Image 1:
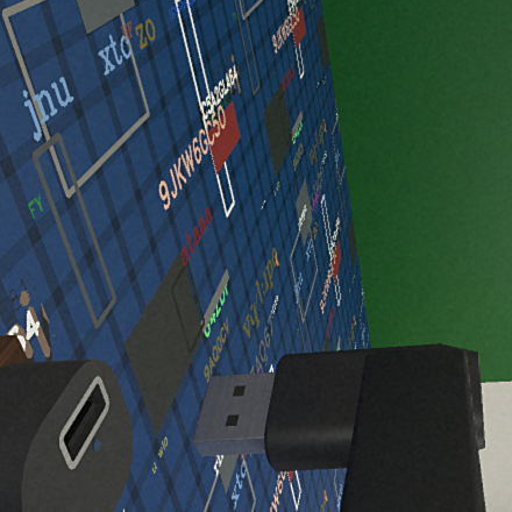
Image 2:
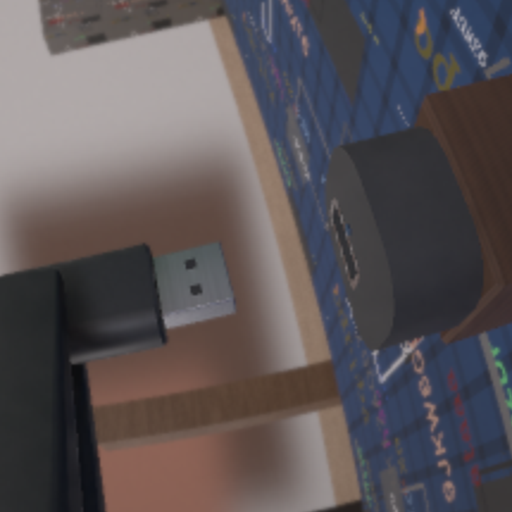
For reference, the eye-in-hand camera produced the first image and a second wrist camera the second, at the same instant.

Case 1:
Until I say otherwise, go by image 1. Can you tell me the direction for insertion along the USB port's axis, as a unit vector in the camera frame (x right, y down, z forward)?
[-1.00, 0.06, 0.06]
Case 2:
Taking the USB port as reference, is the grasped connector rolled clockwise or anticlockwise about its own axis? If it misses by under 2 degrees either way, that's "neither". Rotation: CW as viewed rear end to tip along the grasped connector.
anticlockwise
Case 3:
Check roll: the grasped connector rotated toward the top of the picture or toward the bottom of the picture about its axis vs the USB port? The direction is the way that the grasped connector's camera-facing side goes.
down
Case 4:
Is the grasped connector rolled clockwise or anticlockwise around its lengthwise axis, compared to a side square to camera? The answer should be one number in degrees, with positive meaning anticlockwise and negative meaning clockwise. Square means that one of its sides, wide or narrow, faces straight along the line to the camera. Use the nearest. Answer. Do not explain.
-33
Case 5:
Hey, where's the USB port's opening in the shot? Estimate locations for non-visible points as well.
[85, 420]
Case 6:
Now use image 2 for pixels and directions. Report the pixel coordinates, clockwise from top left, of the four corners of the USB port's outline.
[335, 203], [357, 272], [352, 283], [332, 216]
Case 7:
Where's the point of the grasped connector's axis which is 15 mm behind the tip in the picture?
[140, 296]
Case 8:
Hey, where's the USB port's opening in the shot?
[344, 243]
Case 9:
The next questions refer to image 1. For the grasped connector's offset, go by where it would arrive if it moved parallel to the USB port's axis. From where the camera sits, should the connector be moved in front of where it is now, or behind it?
behind
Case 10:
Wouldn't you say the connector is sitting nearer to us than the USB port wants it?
Yes
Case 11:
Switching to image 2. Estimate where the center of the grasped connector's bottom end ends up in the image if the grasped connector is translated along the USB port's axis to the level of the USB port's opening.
[344, 248]
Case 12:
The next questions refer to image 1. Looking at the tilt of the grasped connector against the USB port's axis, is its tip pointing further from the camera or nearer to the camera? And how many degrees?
2 degrees further
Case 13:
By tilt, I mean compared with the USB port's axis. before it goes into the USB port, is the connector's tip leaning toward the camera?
no
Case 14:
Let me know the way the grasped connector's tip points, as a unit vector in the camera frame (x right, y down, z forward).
[-0.99, 0.09, 0.09]
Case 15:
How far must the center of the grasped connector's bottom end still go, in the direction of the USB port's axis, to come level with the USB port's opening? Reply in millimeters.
20.4 mm
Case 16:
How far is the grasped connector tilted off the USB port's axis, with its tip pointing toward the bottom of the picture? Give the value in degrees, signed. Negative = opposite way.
1
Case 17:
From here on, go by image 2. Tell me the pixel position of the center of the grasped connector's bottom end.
[228, 276]
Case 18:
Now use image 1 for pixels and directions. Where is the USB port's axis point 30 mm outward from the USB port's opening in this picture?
[266, 412]
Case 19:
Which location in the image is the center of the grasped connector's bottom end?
[205, 415]
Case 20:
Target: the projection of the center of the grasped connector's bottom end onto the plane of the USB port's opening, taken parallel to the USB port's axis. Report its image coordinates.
[82, 420]
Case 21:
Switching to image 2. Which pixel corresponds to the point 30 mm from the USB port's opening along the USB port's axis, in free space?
[170, 282]
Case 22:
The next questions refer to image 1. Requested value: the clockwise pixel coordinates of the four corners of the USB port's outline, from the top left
[97, 381], [106, 405], [72, 463], [62, 438]
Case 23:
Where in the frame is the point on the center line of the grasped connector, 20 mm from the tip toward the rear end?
[327, 407]
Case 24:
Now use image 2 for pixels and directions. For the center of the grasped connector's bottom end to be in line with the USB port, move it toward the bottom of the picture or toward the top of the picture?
up
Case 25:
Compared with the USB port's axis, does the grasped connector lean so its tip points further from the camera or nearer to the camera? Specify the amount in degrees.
2 degrees nearer
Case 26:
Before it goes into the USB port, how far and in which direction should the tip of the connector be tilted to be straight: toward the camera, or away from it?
2° away from the camera
